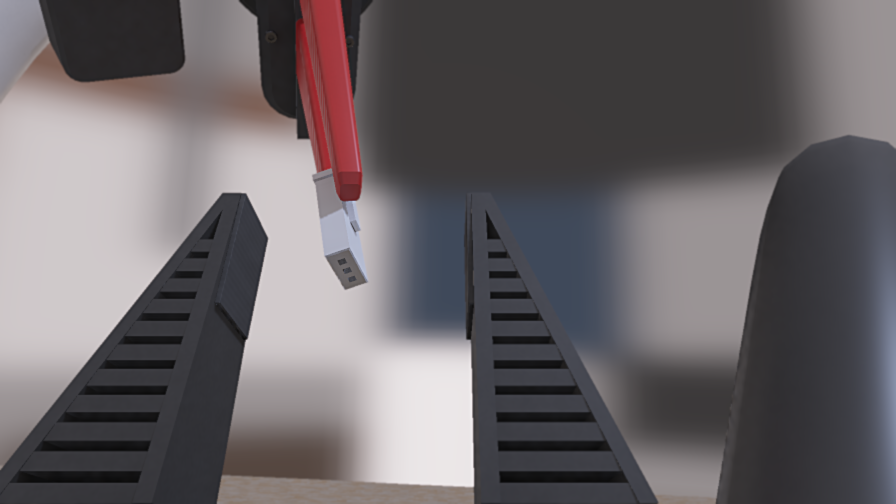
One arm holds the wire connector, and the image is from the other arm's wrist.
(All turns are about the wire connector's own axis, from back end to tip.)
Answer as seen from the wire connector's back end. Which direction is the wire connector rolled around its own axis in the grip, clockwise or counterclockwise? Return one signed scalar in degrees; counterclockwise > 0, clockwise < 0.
-23

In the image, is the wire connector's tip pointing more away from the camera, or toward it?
Toward
